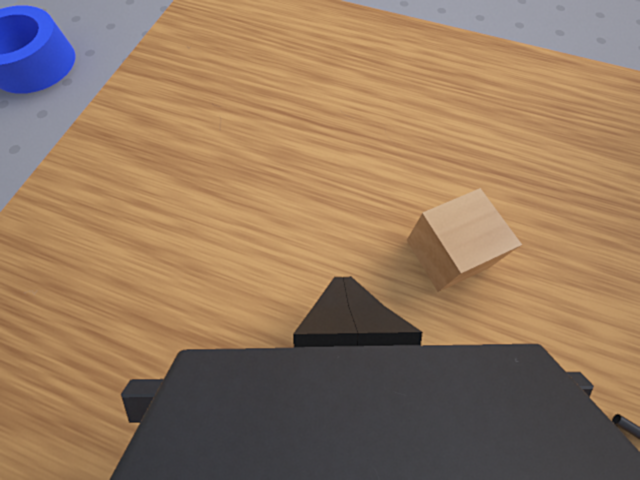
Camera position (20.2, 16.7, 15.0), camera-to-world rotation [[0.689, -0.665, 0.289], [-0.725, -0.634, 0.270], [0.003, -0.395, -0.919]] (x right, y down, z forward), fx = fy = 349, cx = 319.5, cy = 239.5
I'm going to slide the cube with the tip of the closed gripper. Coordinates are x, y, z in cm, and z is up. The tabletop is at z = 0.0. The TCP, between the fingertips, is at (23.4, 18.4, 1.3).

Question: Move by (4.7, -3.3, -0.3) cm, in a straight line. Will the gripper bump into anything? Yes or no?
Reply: Yes

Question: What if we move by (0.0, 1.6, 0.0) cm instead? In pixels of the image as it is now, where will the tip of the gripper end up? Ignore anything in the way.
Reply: (314, 268)

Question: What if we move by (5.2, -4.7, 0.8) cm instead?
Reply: (525, 275)

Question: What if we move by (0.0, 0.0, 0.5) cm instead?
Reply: (343, 290)
